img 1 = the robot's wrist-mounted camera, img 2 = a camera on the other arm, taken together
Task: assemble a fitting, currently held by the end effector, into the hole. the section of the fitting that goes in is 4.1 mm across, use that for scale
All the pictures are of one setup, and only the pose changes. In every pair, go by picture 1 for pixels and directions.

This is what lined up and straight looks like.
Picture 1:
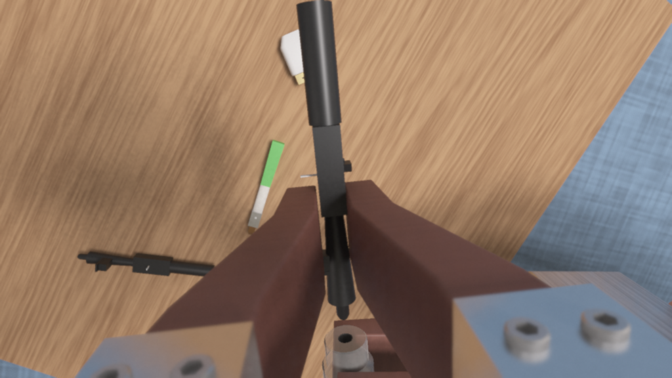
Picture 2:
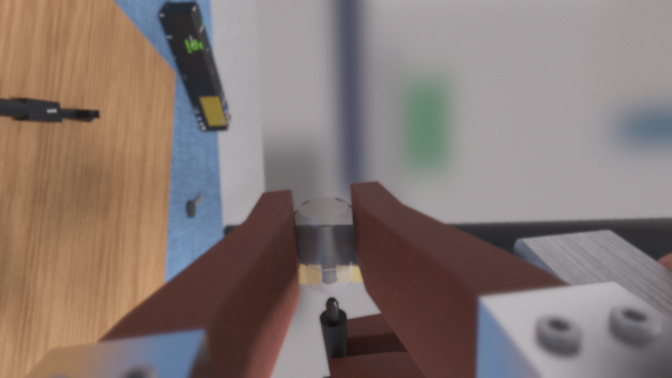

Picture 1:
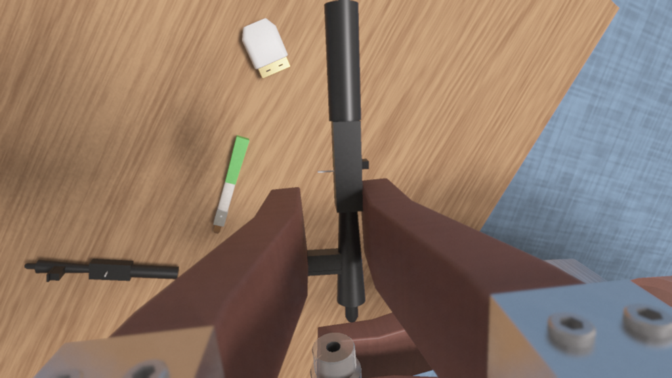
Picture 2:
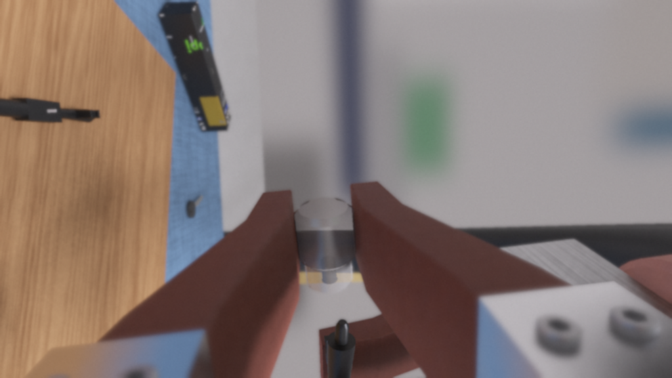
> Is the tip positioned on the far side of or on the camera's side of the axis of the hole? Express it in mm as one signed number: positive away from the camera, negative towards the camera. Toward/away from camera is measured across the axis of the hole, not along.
-2
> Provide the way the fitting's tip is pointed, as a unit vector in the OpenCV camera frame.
[0.04, 0.97, 0.22]

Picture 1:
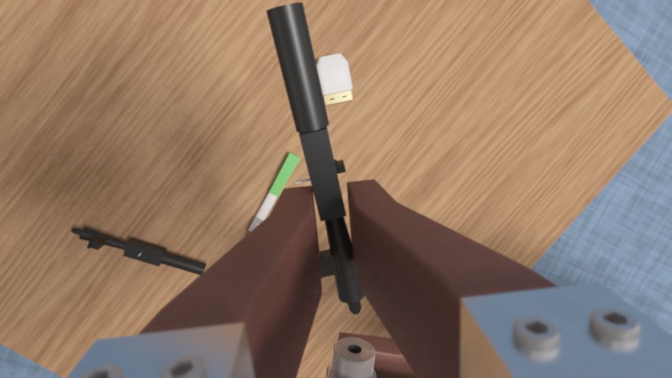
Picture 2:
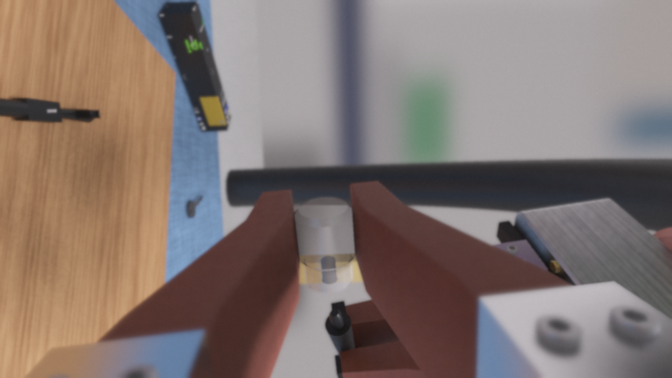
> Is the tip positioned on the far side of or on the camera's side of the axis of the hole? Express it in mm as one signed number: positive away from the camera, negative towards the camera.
-1
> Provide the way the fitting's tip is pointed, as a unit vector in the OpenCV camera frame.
[0.21, 0.91, 0.36]

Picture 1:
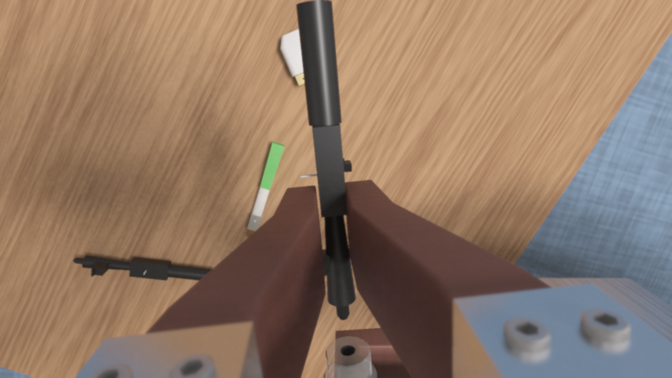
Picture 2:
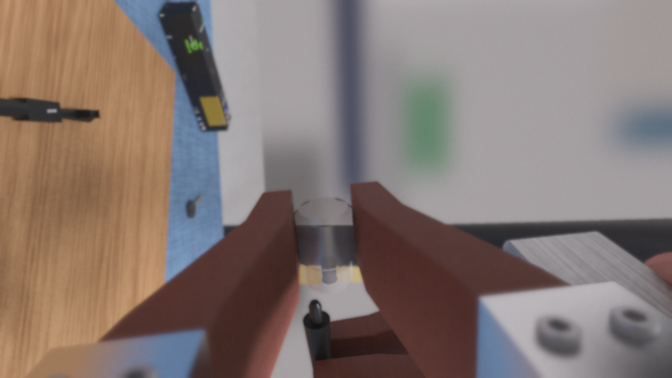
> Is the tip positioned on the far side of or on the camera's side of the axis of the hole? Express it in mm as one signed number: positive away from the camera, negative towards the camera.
5
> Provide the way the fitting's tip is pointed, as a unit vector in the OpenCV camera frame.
[0.09, 0.95, 0.29]

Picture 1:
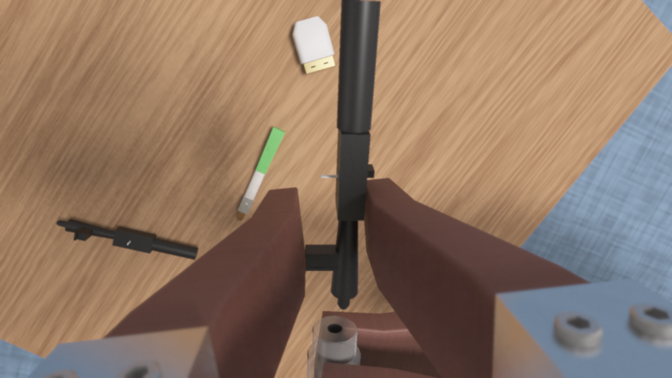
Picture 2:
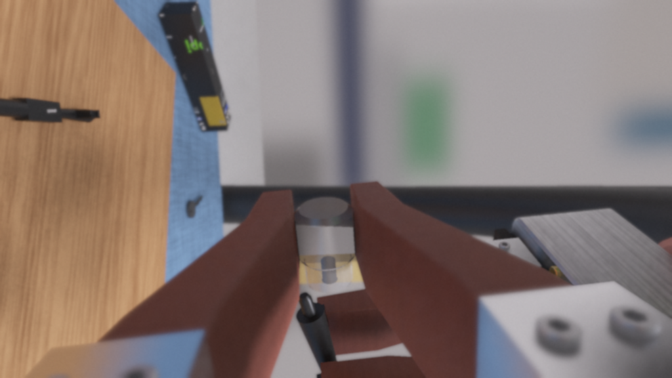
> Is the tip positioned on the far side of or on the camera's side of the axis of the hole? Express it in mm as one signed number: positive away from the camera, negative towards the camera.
8
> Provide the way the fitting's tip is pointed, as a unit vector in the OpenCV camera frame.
[-0.04, 0.89, 0.45]
